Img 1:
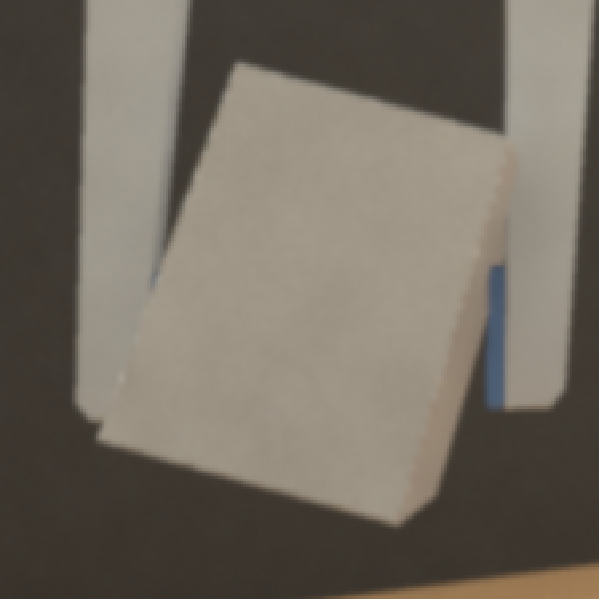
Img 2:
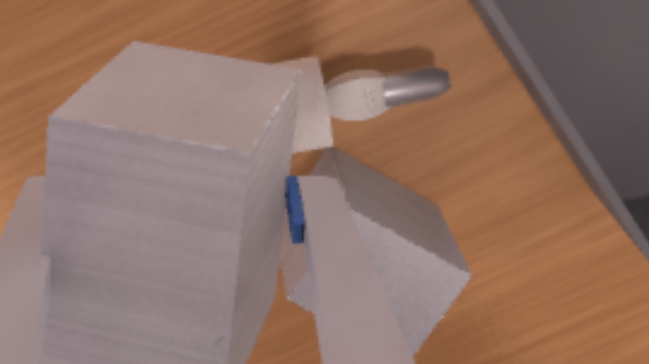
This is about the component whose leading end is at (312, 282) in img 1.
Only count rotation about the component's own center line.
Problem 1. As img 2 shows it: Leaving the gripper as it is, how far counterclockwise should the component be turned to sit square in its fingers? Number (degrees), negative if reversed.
16
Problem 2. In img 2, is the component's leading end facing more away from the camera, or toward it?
toward
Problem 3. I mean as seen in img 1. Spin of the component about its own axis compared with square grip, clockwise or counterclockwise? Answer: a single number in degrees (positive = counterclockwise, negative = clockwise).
-16
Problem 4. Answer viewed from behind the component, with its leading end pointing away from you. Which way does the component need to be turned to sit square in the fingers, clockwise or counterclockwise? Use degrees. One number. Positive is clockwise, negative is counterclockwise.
16
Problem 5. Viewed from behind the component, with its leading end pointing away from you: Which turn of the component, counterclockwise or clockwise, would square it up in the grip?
clockwise
